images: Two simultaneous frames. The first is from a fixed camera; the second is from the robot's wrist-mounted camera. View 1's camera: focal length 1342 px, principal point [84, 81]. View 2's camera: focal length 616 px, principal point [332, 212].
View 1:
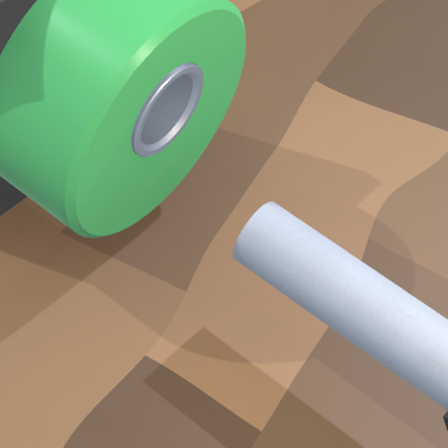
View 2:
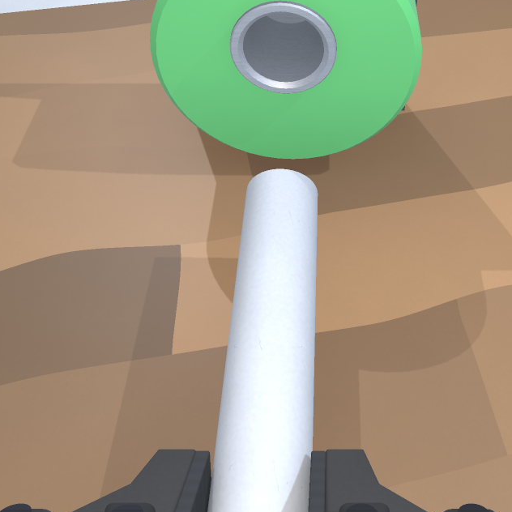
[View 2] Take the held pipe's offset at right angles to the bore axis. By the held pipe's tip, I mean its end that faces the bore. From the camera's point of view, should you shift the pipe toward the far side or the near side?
The near side
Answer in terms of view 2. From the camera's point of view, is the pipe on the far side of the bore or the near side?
The far side
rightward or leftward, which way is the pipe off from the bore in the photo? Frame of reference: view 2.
rightward
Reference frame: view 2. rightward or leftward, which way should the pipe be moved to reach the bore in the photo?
leftward
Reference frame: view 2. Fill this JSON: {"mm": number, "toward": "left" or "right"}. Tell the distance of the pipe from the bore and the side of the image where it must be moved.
{"mm": 2.4, "toward": "left"}
